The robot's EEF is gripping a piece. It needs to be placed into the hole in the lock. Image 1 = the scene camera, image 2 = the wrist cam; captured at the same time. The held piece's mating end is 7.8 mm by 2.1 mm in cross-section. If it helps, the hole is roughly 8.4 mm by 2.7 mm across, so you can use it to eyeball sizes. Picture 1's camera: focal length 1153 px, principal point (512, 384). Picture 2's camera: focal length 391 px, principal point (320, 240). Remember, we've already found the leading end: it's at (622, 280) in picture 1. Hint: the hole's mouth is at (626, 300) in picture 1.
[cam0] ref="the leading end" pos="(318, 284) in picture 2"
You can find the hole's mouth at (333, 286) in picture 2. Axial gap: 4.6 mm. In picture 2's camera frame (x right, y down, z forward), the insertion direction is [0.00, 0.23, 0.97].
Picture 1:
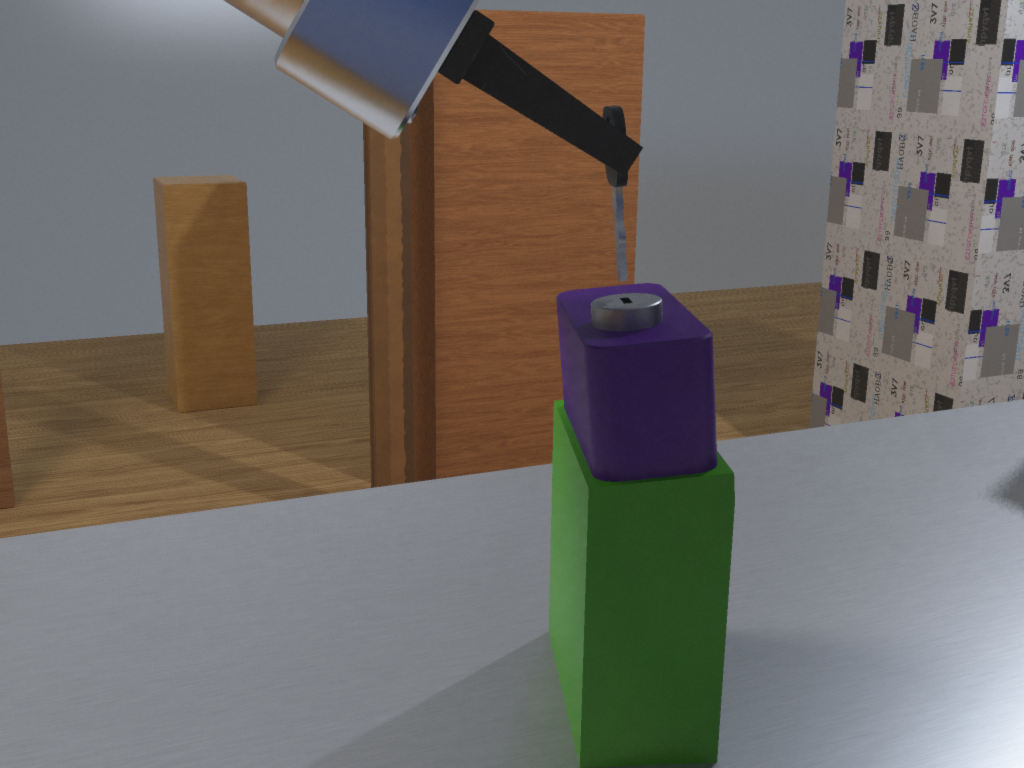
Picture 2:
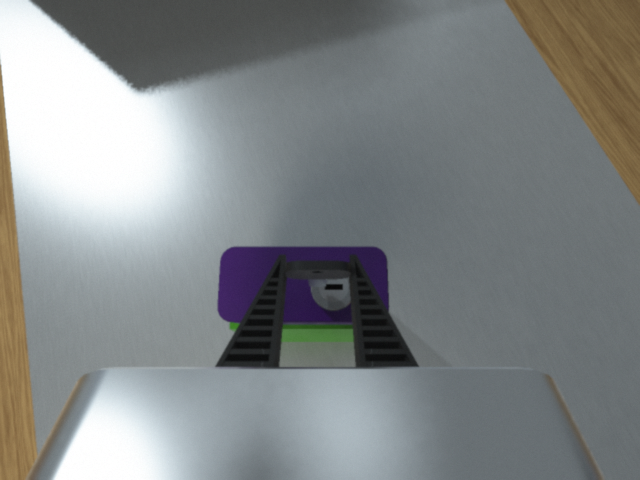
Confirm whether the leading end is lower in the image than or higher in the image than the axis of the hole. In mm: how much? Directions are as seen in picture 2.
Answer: Higher, 0.4 mm
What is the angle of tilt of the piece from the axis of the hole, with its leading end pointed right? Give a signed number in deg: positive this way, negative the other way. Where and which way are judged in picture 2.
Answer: 0
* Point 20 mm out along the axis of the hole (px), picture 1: (622, 233)
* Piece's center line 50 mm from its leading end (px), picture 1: (612, 109)
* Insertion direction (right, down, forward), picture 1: [0.08, 0.96, 0.28]
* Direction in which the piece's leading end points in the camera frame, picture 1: [0.08, 0.96, 0.28]
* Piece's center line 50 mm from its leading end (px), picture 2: (317, 265)
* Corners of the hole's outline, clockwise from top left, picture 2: (324, 283), (342, 283), (342, 289), (324, 289)
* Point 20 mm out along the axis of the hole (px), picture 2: (335, 281)
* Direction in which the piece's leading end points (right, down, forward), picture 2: [0.00, 0.23, 0.97]
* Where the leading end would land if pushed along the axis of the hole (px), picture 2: (318, 285)
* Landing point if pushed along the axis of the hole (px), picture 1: (623, 295)
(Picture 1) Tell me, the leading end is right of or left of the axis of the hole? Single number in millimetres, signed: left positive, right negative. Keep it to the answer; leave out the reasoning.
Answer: 0.7
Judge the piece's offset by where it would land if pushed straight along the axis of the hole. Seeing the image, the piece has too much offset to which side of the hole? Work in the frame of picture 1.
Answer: The left
